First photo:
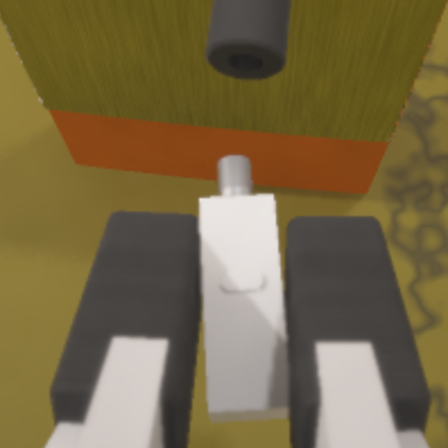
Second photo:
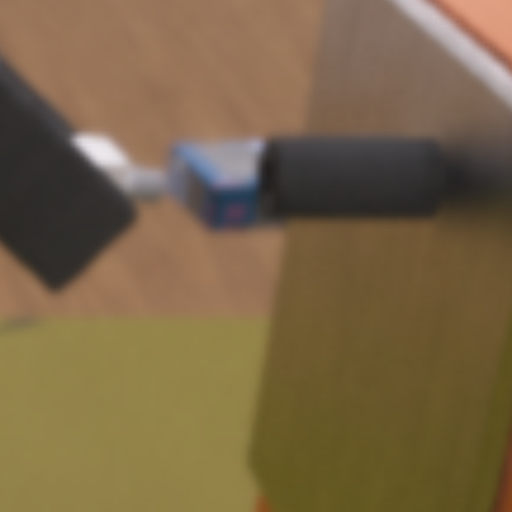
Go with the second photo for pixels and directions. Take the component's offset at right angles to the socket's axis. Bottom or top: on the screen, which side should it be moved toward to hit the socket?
top

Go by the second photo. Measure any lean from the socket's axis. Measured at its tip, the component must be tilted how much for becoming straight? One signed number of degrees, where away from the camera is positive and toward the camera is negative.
-10°
